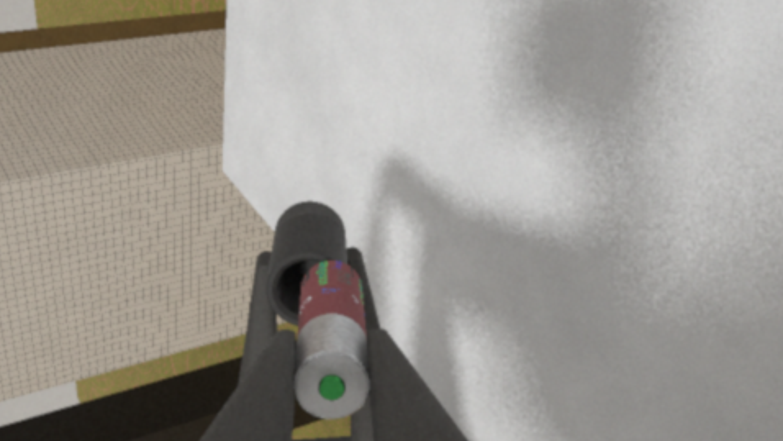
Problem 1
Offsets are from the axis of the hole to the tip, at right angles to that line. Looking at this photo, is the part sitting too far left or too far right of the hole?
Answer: It's sitting too far right.
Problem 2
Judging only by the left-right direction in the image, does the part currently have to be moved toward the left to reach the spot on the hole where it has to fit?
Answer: Yes
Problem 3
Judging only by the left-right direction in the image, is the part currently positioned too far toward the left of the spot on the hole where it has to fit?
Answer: No
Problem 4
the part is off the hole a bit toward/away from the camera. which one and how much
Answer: toward, 2.5 mm
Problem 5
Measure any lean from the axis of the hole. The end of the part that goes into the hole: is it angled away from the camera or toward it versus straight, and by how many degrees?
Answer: Away from the camera, 3°
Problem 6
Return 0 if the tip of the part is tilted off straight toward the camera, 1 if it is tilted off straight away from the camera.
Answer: 1
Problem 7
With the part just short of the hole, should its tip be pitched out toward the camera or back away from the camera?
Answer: Out toward the camera
